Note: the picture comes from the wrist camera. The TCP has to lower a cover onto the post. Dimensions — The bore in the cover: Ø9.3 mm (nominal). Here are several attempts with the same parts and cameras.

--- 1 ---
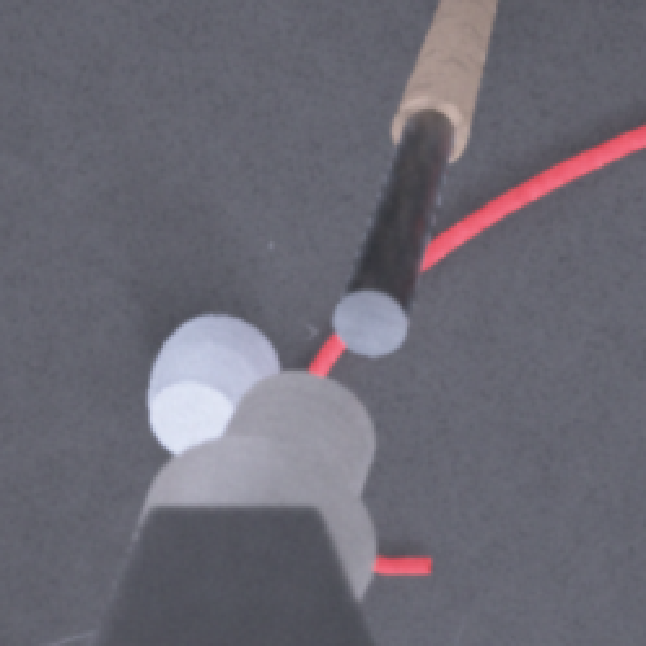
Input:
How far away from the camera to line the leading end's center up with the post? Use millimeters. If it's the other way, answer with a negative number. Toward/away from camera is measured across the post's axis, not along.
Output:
-3.2
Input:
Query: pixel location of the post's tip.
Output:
(369, 323)
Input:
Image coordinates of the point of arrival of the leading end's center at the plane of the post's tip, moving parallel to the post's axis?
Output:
(338, 337)

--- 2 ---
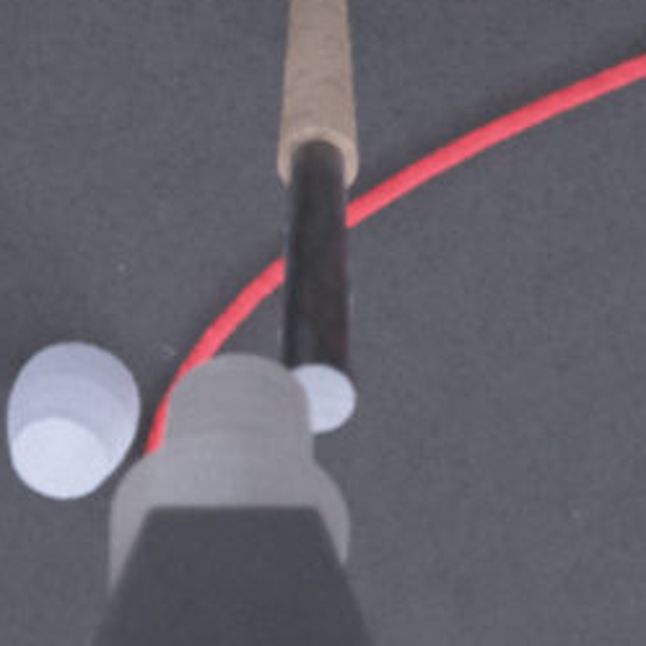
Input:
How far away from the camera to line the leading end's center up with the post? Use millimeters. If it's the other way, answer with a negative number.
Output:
2.5
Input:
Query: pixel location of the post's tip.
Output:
(314, 399)
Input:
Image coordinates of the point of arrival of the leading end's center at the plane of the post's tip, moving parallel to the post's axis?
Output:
(243, 376)
